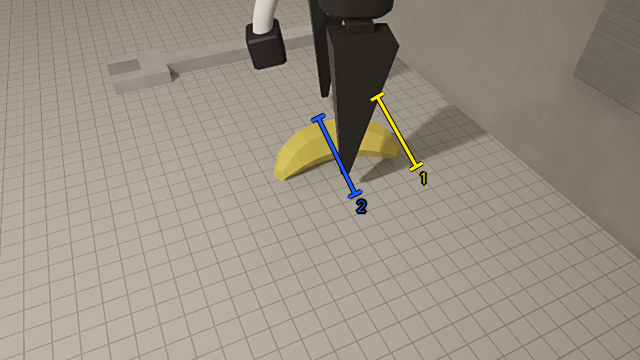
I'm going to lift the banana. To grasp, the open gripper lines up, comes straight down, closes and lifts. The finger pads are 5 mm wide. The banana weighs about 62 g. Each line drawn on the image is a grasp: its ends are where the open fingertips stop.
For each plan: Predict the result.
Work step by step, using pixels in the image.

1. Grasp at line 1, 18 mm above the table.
Open fingertips: (377, 96) and (416, 166)
Way in: clear.
Between the pads: nothing. They close 3 mm to the side of it.
Answer: The fingers miss it, and close on air.
